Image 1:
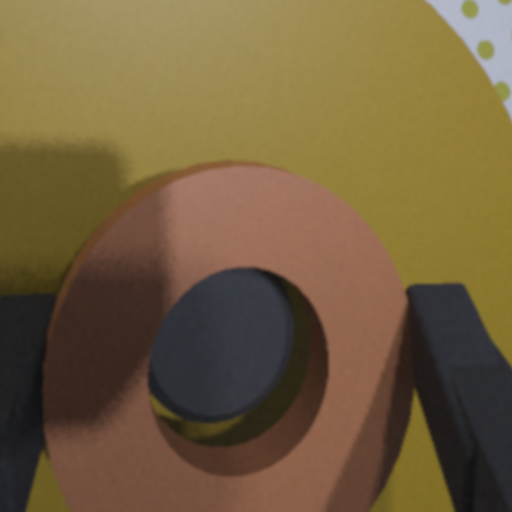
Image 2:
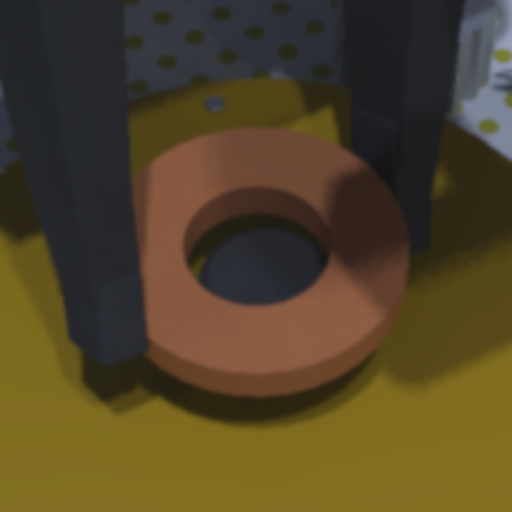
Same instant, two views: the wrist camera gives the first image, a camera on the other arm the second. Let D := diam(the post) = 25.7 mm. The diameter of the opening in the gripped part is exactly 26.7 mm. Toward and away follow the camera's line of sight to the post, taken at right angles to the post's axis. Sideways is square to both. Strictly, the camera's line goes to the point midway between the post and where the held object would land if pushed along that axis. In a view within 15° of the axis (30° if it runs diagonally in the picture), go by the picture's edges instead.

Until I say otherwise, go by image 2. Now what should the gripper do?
Shift the gripped part 1.6 mm right. Then guide it straight on.
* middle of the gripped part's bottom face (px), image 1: (228, 347)
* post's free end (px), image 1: (219, 336)
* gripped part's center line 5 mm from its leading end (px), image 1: (236, 360)
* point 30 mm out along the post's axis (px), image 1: (277, 444)
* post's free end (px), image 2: (266, 276)
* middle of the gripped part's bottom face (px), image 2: (257, 270)
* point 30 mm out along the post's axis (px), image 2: (263, 165)
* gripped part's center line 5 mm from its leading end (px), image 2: (257, 254)
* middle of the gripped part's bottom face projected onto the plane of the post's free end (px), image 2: (258, 274)
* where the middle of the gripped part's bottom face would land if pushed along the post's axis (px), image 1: (226, 344)
